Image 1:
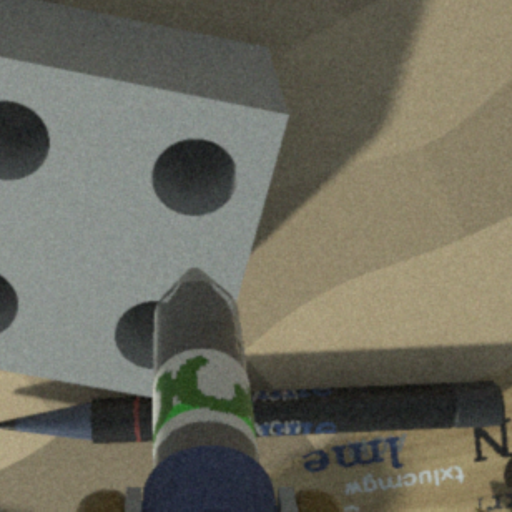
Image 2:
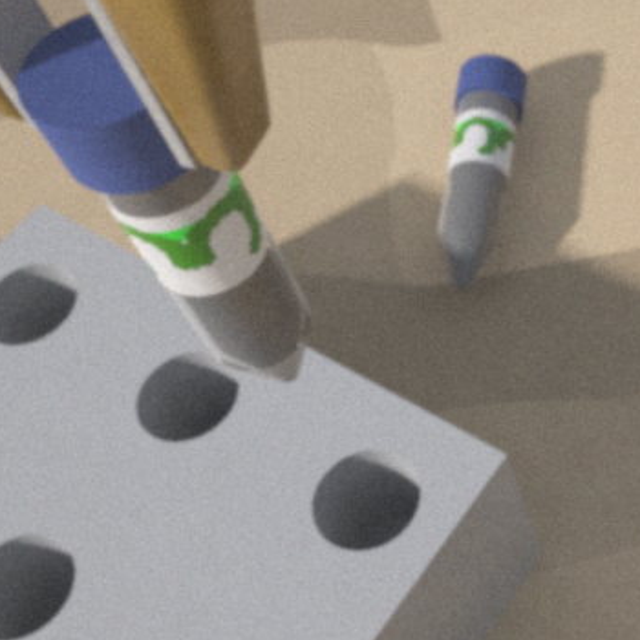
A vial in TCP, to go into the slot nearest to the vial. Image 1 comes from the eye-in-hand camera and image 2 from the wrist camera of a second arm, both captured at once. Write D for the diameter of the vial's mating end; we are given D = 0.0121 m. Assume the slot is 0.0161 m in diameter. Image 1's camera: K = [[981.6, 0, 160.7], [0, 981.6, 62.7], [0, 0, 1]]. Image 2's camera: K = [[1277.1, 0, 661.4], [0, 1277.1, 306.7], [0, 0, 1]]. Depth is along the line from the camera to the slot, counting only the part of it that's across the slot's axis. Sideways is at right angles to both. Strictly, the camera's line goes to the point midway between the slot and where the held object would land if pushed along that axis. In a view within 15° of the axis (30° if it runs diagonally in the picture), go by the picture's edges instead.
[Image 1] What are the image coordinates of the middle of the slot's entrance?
(194, 177)
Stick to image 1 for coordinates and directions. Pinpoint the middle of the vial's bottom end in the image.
(194, 275)
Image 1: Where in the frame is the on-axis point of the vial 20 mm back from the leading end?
(199, 357)
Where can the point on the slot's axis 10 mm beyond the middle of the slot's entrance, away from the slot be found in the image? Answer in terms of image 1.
(196, 203)
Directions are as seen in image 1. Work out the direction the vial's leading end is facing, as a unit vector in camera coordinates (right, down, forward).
[0.00, -0.34, 0.94]
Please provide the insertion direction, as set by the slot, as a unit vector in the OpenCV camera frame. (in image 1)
[0.00, -0.34, 0.94]
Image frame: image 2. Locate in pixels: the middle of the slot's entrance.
(366, 499)
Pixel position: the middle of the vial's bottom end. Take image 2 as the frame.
(287, 372)
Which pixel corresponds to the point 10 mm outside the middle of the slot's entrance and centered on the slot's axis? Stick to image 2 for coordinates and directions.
(347, 469)
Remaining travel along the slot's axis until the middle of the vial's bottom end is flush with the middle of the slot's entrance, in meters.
0.0349 m
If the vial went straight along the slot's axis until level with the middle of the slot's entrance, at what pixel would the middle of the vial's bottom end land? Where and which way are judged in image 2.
(361, 492)
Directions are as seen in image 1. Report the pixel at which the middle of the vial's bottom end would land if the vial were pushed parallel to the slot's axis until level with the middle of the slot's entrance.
(188, 173)
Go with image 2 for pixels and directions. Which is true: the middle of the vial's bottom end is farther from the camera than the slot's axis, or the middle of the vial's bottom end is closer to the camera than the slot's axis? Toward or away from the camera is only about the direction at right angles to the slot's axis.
Farther
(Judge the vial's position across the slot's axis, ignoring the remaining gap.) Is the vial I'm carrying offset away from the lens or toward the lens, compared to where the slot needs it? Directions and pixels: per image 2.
It's offset away from the lens.
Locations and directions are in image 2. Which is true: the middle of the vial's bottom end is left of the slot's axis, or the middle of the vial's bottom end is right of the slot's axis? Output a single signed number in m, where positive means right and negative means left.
0.0000
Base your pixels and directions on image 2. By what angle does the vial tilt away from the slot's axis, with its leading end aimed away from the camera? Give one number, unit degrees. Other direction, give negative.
0
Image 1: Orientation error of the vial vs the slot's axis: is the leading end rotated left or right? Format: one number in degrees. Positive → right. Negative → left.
0
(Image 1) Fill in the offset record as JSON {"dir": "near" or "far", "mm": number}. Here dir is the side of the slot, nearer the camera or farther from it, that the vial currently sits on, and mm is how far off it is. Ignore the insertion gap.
{"dir": "near", "mm": 0.9}
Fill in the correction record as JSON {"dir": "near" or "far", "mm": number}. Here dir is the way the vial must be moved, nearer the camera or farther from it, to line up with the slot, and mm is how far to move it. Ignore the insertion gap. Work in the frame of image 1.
{"dir": "far", "mm": 0.9}
